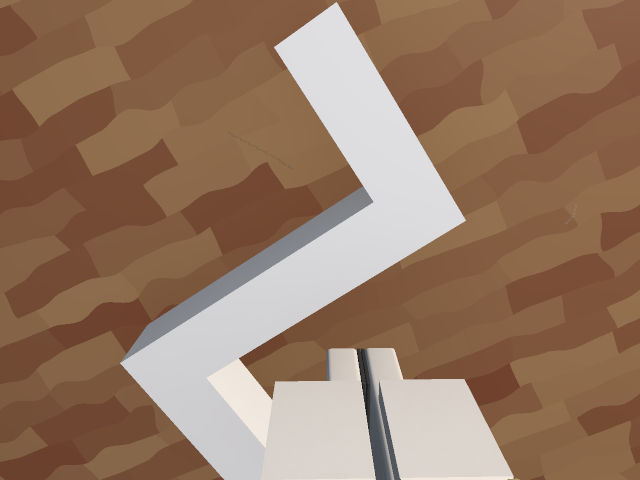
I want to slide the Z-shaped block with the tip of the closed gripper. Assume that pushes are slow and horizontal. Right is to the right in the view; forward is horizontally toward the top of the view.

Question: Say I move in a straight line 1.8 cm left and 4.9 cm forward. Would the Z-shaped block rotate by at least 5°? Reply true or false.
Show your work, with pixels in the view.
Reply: The push goes from (360, 383) to (288, 200).
In the view, it goes mostly up.
The center of mass is at (287, 278).
The push's line passes right of the center of mass.
Pushing up, right of the center of mass, turns it counterclockwise.
Answer: true
